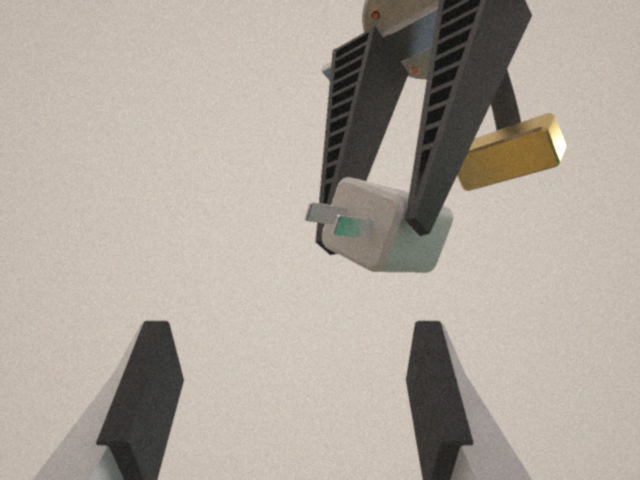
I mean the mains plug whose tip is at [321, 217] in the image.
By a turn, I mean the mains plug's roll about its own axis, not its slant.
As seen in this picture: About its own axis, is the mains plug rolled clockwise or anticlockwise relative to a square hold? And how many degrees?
31.5° clockwise

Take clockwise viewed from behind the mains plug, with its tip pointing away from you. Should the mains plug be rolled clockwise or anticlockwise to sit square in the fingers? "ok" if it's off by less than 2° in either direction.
Clockwise
